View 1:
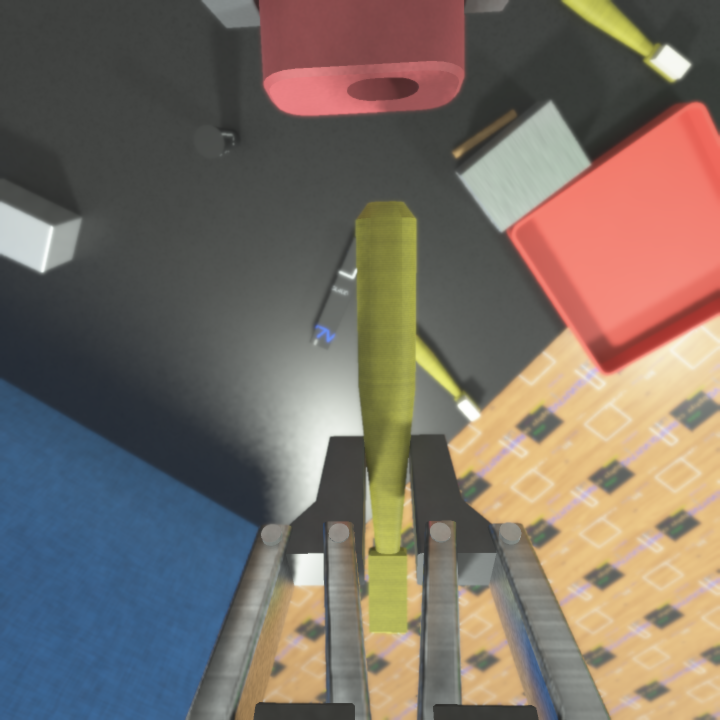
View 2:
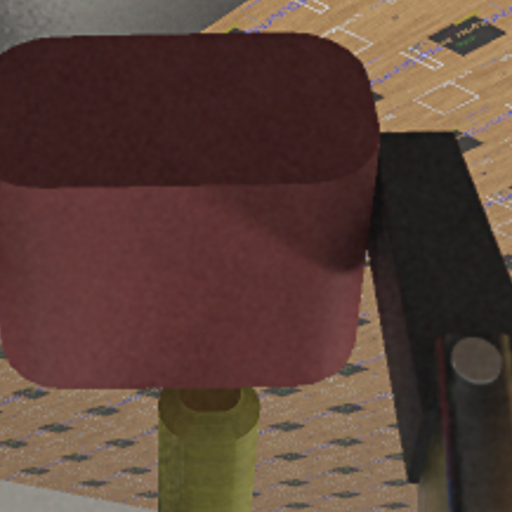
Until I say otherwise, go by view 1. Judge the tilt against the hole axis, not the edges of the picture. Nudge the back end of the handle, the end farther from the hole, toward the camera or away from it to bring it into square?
Toward the camera
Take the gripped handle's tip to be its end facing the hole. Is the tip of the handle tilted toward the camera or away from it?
toward
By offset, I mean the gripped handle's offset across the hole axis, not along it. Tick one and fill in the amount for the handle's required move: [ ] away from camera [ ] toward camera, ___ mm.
Toward camera, 7.0 mm
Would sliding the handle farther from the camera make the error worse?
Yes
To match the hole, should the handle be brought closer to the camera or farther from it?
Closer
